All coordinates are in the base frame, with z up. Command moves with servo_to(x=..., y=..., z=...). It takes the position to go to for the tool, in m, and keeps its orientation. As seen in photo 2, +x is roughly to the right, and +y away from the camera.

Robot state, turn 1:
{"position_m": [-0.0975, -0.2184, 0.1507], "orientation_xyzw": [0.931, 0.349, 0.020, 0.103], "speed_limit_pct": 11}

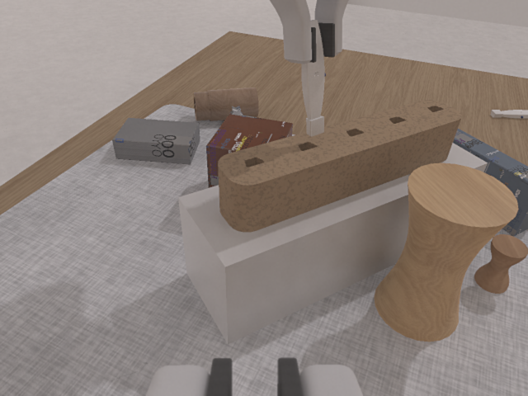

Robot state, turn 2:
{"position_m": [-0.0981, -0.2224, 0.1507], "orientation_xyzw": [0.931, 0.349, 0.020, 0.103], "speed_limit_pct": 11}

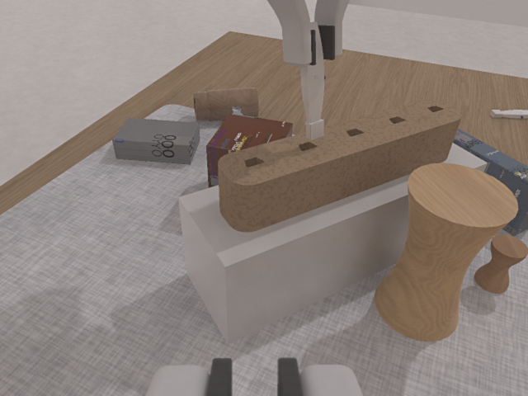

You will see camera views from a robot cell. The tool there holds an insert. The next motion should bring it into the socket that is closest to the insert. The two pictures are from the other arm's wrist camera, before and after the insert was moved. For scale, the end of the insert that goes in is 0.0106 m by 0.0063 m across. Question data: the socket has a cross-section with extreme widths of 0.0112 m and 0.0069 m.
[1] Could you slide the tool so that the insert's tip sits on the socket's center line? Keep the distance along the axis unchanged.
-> servo_to(x=-0.1017, y=-0.2221, z=0.1507)
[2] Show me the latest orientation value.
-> [0.931, 0.349, 0.020, 0.103]
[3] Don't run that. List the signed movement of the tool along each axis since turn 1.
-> [-0.0006, -0.0040, 0.0000]
